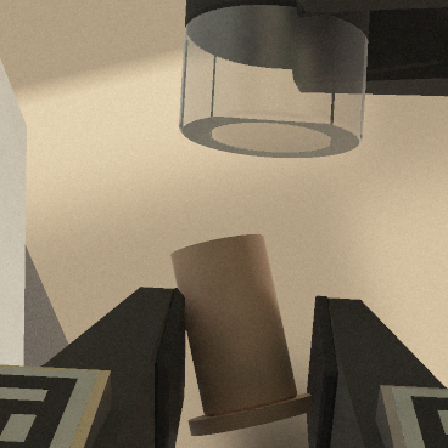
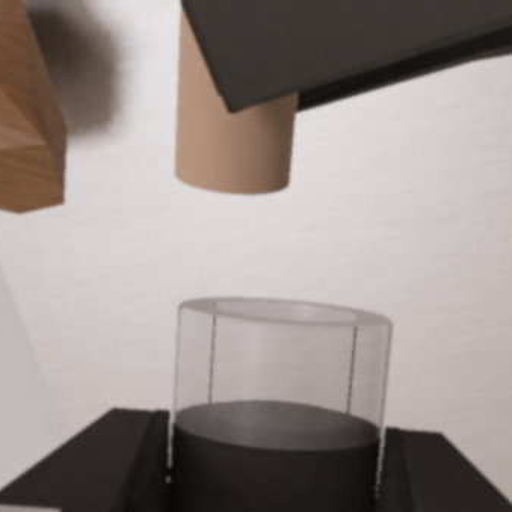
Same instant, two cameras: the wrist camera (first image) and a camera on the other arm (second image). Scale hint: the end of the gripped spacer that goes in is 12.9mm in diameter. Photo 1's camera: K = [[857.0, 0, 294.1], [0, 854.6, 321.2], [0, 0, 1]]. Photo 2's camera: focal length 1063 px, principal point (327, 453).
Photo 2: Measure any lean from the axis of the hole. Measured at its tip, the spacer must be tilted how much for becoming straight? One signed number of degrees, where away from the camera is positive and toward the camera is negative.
-15°
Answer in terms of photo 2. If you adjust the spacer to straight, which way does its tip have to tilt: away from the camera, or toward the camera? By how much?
Toward the camera, 15 degrees
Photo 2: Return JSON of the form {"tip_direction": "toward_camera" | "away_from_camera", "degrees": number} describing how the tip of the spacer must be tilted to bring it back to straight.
{"tip_direction": "toward_camera", "degrees": 15}
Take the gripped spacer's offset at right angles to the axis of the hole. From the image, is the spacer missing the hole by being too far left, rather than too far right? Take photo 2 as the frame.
Yes
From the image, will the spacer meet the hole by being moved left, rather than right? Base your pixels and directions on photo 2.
No
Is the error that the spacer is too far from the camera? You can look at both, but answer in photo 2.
Yes
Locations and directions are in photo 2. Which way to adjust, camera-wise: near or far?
Near.
